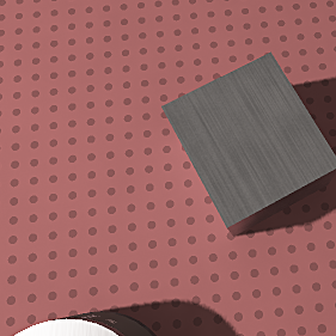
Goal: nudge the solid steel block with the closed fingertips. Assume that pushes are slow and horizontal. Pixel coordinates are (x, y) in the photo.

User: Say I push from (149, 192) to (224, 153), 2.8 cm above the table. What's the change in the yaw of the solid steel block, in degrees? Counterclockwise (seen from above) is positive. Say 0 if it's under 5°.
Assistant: 0

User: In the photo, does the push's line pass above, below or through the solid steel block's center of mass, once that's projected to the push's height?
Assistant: Through it

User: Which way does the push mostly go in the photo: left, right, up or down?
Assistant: right
